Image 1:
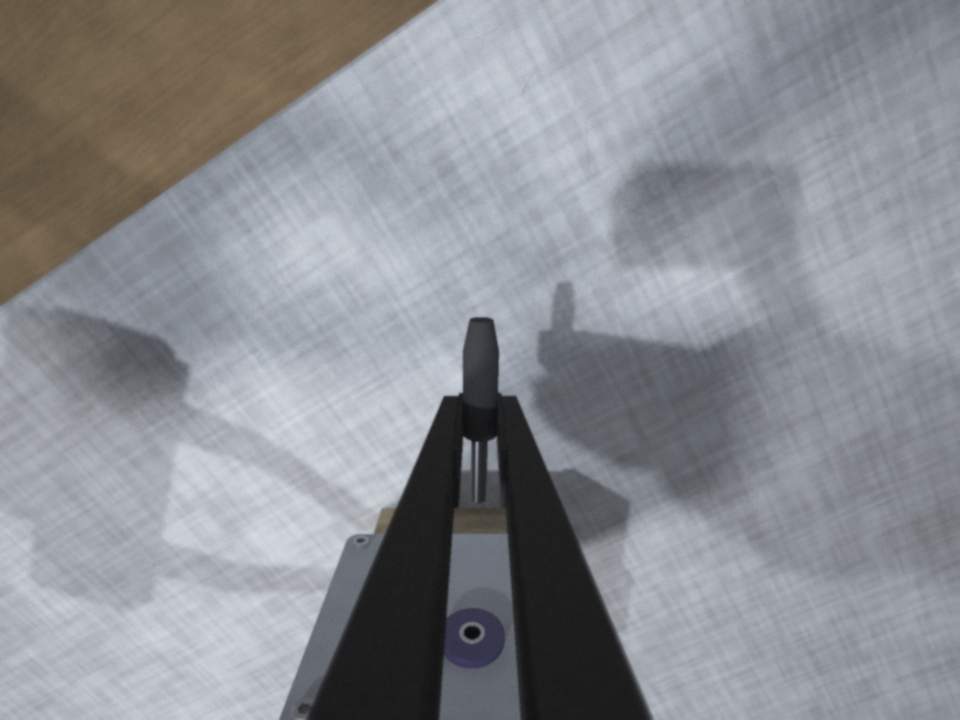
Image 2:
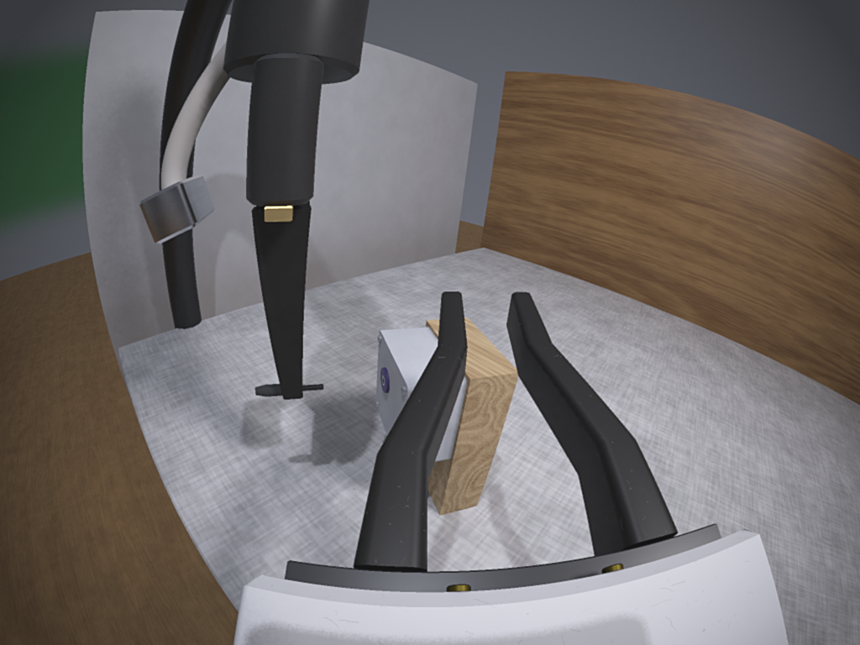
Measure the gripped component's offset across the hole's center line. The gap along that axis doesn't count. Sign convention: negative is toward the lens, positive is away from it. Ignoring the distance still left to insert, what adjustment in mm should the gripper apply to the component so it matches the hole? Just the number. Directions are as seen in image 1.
-1.9
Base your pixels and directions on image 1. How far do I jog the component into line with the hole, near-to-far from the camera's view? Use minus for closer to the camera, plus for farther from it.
-1.9 mm
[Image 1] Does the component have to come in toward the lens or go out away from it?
in
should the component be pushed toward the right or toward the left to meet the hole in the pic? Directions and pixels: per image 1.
toward the left
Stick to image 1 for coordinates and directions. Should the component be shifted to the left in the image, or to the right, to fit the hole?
It should be shifted to the left.
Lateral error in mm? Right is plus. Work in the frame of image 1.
1.6 mm
